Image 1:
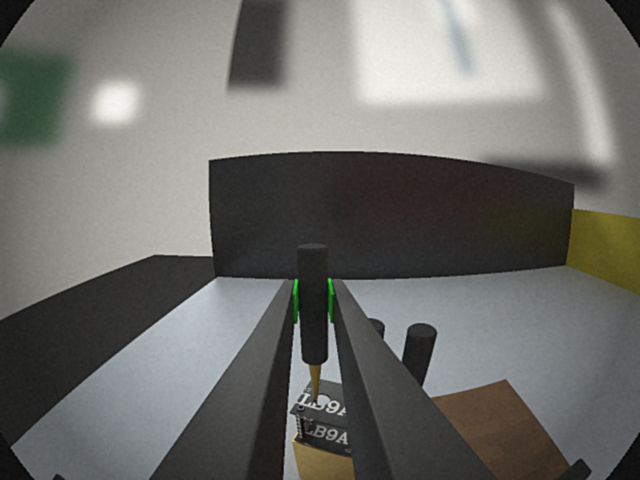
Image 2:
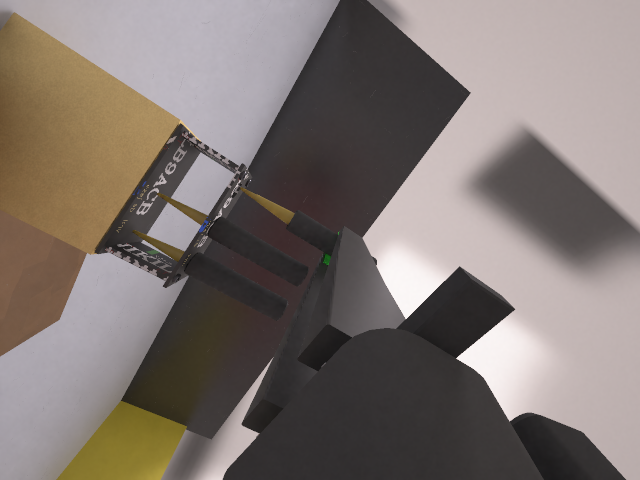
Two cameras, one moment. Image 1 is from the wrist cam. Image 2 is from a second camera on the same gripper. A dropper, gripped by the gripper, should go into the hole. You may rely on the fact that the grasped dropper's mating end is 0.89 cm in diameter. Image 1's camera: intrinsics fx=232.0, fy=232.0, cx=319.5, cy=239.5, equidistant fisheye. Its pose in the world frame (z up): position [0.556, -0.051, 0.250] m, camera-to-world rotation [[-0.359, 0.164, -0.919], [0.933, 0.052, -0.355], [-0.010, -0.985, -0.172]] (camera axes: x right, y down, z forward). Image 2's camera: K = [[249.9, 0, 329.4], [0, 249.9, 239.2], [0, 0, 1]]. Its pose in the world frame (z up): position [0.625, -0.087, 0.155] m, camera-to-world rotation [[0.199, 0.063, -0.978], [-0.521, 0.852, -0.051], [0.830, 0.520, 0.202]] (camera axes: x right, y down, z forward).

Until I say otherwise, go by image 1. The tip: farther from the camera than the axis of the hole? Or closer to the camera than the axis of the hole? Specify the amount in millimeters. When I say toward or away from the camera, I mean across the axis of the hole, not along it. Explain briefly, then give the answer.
Image 1: tip at (316, 399), hole at (321, 399)
Image 2: tip at (240, 188), hole at (236, 190)
Let g be the gap along the axis, d the offset away from image 1's camera, and s the offset to the right in image 1
s ≈ -3.5 mm
In image 1 it looks -0.1 mm out along the axis: 0.65 g + 0.76 d + 0.01 s = -0.1
In image 2 it looks 1.1 mm out along the axis: 0.98 g + 0.18 d + 0.07 s = 1.1
Solving: g = 1.6 mm, d = -1.5 mm
=> Closer, 1.5 mm
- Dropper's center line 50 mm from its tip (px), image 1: (314, 341)
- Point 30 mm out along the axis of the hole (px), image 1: (321, 368)
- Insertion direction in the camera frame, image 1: [0.01, 0.99, 0.17]
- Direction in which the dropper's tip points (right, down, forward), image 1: [0.01, 0.99, 0.16]
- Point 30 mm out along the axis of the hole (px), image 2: (277, 215)
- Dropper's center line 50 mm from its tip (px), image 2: (307, 228)
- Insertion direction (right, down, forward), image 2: [-0.83, -0.52, -0.20]
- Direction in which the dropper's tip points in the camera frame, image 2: [-0.83, -0.51, -0.22]
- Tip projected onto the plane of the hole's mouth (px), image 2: (238, 186)
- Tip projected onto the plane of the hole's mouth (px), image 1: (316, 400)
